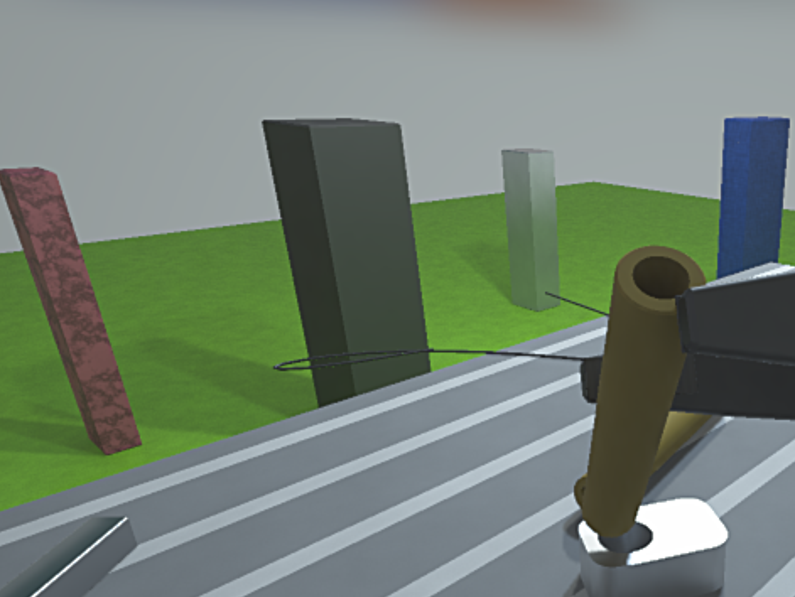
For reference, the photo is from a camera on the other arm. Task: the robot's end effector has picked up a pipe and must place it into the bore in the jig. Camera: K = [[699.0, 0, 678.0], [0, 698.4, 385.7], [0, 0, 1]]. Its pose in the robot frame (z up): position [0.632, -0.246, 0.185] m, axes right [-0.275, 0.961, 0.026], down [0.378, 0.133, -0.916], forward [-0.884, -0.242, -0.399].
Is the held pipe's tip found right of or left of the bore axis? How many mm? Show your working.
Lower end at (610, 510), bore at (625, 535)
Gap along the axis ≈ 8.7 mm
Pushed straight in, it lands at (610, 529)
Its miss has a component of 15.6 px left
Scale that way ≈ 2.57 px/mm
Offset = 15.6 / 2.57 = 6.1 mm
Answer: Left, 6.1 mm
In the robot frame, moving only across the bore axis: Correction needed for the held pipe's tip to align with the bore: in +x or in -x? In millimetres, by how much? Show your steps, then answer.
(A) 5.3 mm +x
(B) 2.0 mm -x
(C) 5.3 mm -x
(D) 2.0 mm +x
Move right ≈ 6.1 mm, along [-0.36, 0.93, 0.00]
Move away from the camera ≈ -4.5 mm, along [-0.93, -0.36, 0.00]
x: 6.1 × -0.36 + -4.5 × -0.93 = 2.0 mm
Answer: D
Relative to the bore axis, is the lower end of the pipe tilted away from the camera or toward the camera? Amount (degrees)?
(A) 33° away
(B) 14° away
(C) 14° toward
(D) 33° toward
A
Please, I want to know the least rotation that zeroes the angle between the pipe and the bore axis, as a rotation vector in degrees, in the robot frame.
[17, -28, 0]
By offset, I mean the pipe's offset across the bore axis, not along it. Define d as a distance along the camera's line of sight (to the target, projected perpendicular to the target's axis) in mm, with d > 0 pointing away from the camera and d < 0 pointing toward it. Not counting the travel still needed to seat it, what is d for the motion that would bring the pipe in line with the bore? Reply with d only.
-4.5
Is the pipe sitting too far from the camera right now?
Yes
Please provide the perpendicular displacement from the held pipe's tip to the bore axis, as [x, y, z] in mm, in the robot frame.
[2.1, 7.3, 0.0]
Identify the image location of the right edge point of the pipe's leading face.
(637, 511)
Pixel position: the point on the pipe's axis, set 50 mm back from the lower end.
(623, 449)
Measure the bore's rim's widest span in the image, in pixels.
57 px
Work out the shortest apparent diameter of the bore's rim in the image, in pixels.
34 px
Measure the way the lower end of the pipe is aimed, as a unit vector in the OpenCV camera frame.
[-0.17, 0.55, 0.82]
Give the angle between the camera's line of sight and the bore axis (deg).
54°
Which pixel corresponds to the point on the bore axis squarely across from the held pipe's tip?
(625, 517)
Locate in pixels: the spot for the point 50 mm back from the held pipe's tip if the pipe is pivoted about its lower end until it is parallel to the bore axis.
(608, 393)
